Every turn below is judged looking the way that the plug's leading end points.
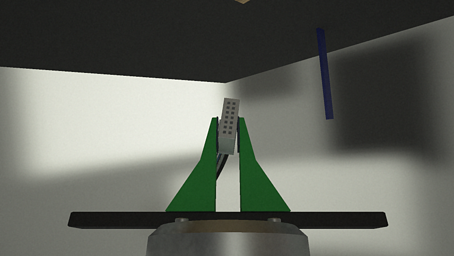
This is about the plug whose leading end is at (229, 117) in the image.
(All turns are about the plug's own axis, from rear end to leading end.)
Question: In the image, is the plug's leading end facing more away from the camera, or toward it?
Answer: Toward
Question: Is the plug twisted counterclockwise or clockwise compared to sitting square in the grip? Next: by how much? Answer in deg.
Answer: Counterclockwise, 7 degrees
